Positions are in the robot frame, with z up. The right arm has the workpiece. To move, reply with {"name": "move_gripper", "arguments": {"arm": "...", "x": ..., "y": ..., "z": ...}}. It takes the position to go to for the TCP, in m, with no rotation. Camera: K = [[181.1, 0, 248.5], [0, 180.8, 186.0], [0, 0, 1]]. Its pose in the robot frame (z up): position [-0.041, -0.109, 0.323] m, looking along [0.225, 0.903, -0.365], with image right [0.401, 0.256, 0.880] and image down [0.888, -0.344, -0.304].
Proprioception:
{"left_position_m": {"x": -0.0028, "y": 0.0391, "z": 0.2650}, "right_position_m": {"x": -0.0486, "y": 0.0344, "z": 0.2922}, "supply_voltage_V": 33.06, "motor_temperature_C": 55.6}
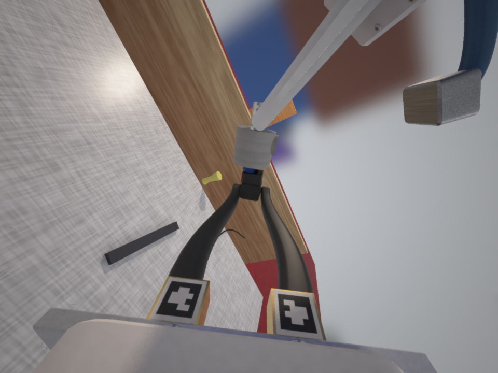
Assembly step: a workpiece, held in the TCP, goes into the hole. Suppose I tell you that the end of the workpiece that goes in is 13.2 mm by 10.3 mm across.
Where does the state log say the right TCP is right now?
{"x": -0.0486, "y": 0.0344, "z": 0.2922}
